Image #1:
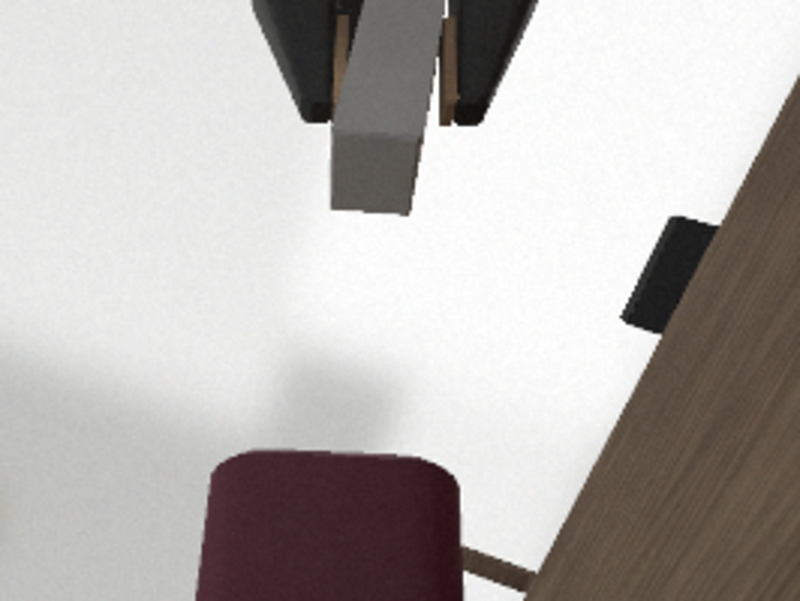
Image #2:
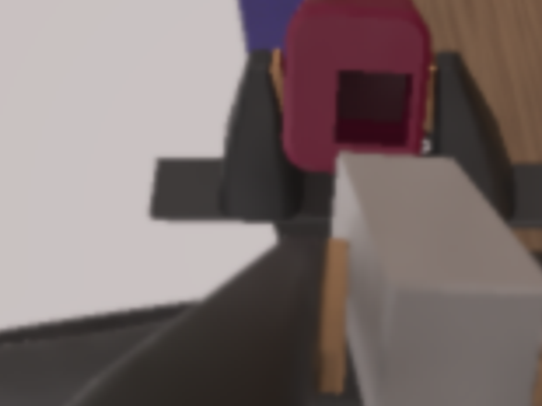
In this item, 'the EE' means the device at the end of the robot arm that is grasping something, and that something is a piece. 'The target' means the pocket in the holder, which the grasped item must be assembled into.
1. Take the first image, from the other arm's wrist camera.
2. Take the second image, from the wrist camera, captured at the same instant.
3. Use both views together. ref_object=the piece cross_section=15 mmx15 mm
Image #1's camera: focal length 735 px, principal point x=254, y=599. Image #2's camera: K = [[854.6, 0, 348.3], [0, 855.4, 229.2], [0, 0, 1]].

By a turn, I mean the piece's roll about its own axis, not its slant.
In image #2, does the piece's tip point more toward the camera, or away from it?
Away
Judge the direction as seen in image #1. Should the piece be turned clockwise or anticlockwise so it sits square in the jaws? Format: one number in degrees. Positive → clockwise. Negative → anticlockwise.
2
